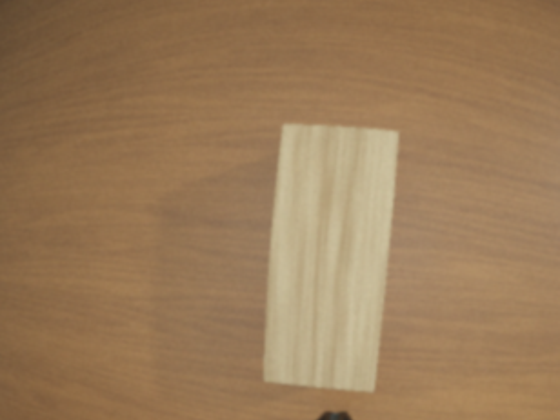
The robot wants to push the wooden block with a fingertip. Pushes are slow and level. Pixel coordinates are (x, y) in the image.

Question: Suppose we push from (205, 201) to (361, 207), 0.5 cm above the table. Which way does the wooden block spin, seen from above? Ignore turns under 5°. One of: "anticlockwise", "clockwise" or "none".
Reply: clockwise
